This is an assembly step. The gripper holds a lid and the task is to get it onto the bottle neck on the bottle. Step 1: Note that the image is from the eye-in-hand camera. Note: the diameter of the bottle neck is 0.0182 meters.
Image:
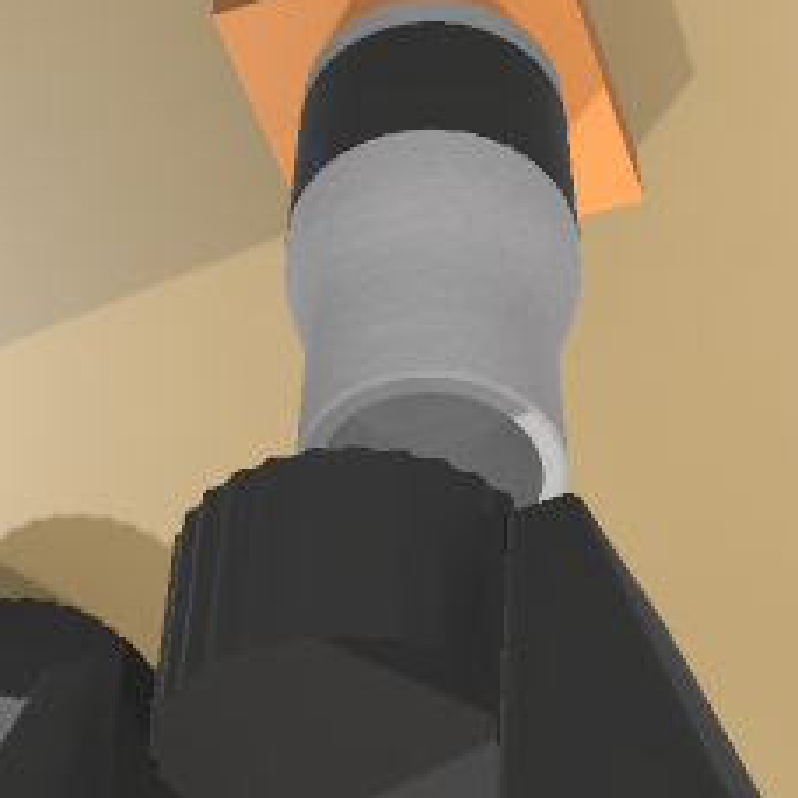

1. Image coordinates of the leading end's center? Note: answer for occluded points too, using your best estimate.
(360, 567)
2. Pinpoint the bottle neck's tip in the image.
(431, 478)
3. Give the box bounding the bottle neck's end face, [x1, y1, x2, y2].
[294, 373, 567, 575]
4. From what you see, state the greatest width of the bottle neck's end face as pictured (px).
274
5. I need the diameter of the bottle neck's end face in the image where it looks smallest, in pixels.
202
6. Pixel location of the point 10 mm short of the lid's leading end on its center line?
(354, 710)
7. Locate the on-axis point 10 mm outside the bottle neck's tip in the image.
(430, 596)
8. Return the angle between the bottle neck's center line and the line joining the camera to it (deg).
44.7
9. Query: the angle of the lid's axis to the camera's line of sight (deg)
54.7
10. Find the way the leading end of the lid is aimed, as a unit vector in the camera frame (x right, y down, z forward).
[0.03, -0.60, 0.80]
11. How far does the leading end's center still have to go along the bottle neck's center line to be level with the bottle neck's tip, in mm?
5.5 mm
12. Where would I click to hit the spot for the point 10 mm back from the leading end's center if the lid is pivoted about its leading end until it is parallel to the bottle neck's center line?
(354, 696)
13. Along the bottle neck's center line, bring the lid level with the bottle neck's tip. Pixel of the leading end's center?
(363, 503)
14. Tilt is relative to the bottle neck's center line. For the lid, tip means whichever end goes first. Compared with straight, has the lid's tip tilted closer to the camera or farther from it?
Closer to the camera.
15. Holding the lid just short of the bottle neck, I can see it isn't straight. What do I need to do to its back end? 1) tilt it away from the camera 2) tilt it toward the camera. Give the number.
2
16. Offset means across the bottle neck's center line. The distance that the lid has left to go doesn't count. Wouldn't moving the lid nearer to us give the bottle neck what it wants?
Yes
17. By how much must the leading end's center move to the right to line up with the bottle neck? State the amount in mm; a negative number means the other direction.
+4.5
